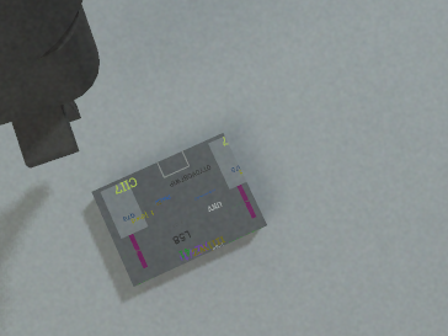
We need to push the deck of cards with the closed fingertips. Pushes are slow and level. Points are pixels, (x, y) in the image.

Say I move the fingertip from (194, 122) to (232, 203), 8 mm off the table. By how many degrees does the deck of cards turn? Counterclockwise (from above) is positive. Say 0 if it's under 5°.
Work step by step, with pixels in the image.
In the image, it goes mostly down.
The center of mass is at (178, 210).
The push's line passes right of the center of mass.
Pushing down, right of the center of mass, turns it clockwise.
Answer: -39
